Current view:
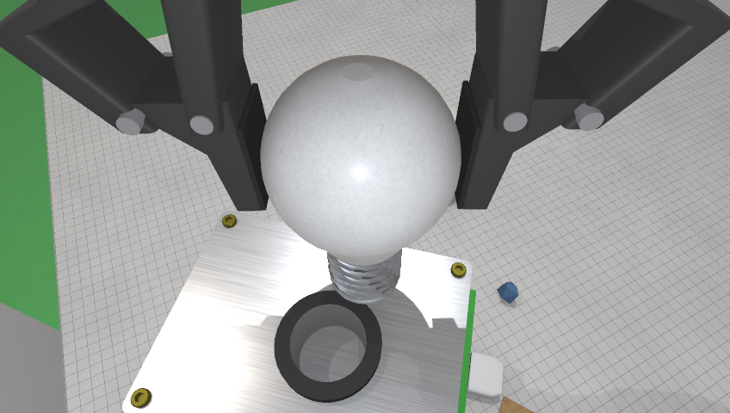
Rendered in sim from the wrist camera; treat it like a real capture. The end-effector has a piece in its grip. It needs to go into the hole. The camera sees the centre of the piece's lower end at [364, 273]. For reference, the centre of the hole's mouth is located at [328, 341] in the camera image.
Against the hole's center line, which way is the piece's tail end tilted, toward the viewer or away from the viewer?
Away

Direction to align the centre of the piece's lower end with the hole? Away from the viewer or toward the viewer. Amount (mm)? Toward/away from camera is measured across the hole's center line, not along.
20 mm toward

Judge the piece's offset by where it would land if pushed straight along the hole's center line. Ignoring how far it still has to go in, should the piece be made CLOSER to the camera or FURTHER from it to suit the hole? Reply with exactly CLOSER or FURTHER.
CLOSER

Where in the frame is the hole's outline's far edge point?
[325, 304]

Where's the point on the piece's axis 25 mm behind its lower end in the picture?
[363, 232]

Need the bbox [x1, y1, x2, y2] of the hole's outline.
[289, 304, 366, 381]

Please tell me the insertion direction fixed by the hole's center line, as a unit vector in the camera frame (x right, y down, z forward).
[0.00, 0.56, 0.83]

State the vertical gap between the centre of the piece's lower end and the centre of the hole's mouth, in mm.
10

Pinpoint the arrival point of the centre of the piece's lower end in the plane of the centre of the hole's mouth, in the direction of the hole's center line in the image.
[364, 285]

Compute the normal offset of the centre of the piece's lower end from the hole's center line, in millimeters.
25
